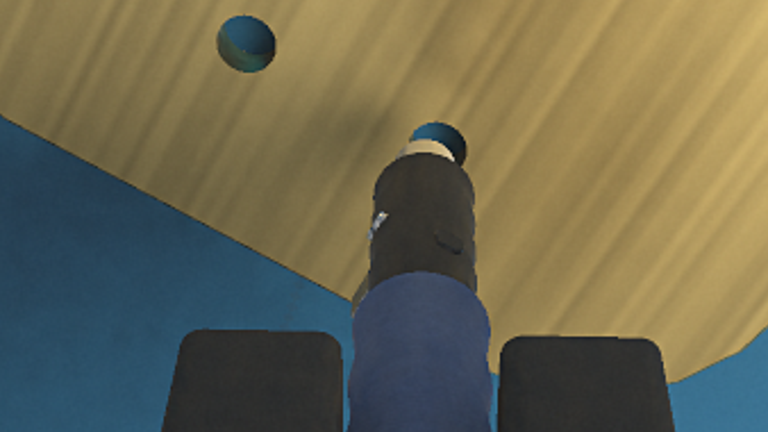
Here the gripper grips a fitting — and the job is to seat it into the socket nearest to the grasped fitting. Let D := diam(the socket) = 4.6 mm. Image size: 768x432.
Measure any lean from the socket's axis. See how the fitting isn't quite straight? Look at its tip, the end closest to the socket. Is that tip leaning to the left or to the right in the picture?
Left
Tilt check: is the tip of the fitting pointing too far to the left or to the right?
left
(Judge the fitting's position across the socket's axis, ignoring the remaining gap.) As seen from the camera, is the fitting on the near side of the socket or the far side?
near
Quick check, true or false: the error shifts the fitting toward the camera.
True
